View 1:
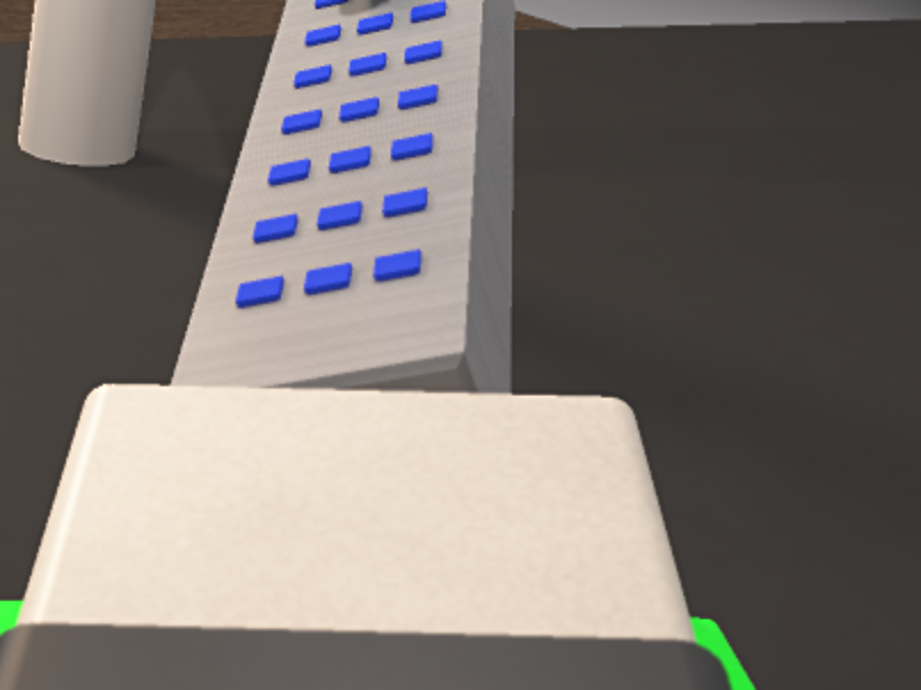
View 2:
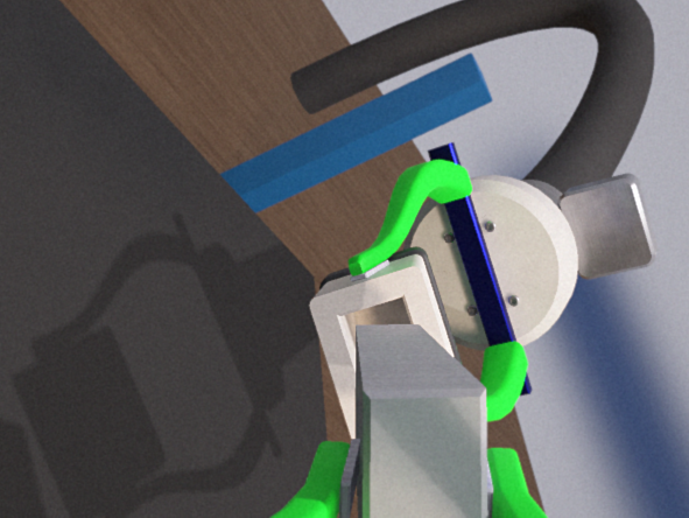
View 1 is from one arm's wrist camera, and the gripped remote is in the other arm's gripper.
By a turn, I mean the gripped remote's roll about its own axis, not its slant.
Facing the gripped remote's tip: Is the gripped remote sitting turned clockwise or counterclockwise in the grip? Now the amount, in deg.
clockwise, 3 degrees
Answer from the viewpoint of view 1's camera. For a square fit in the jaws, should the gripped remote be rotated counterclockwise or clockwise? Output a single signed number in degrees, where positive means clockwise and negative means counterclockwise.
-3
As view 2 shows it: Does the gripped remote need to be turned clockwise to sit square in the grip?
yes
